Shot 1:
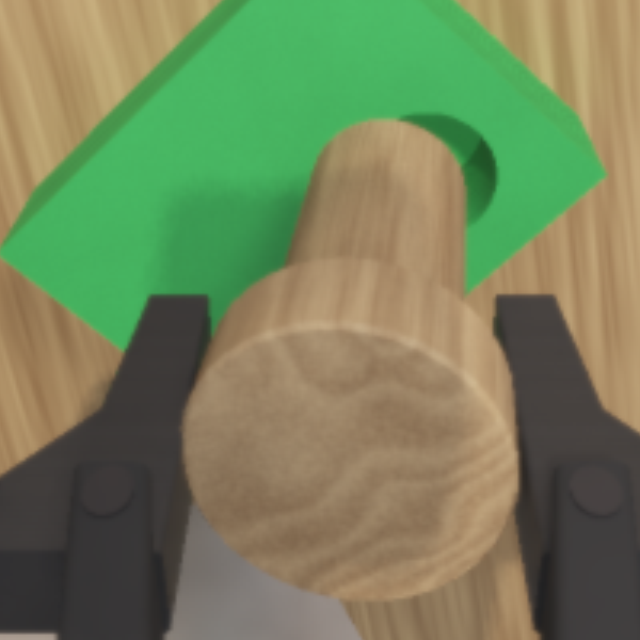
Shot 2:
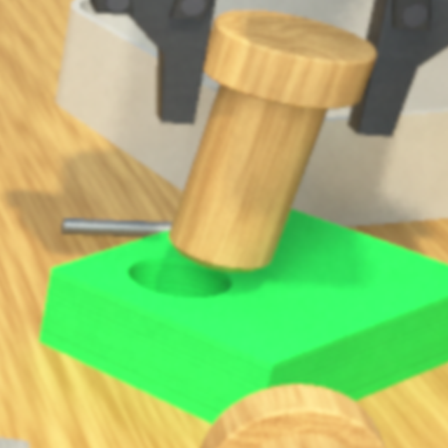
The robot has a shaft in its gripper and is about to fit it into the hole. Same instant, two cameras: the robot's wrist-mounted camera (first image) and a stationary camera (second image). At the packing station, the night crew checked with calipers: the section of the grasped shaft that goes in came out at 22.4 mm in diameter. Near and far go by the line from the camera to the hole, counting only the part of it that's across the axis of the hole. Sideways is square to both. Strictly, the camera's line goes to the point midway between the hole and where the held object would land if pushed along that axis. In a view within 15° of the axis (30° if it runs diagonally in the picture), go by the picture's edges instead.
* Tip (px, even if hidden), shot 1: [388, 182]
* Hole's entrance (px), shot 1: [425, 178]
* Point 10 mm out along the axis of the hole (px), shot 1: [430, 215]
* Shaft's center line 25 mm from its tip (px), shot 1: [371, 293]
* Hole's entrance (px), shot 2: [179, 277]
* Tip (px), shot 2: [216, 254]
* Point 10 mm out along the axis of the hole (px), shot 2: [187, 237]
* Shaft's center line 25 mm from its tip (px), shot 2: [254, 150]
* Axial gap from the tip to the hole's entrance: 8.2 mm
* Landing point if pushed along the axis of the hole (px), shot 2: [209, 287]
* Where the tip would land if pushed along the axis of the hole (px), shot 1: [387, 153]
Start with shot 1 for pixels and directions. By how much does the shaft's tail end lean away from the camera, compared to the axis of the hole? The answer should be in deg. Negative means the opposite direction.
-1
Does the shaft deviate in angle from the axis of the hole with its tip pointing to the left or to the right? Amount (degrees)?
7° right
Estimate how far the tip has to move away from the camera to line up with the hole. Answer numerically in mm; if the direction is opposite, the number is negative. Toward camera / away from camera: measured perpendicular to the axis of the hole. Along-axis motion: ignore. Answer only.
4.9
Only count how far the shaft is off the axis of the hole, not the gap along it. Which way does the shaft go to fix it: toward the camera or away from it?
Away from the camera, 4.9 mm.
